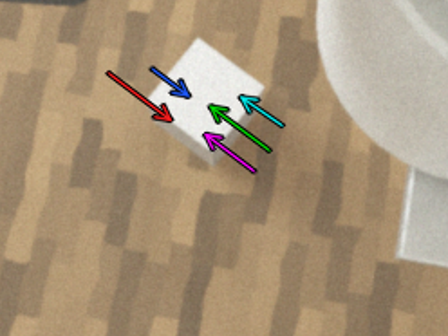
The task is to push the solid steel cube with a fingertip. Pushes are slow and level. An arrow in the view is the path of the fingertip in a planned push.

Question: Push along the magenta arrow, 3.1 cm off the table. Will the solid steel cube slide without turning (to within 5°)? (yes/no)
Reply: no
